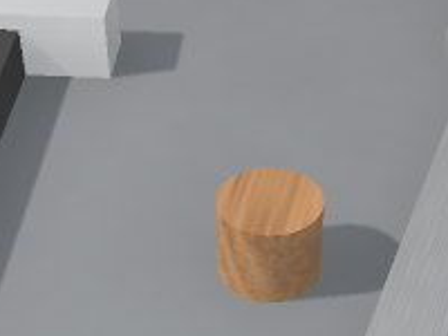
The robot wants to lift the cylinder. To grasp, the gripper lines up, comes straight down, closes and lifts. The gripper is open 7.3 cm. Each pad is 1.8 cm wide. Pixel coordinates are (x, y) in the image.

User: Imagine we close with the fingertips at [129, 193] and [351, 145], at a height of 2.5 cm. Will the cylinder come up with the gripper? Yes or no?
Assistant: No
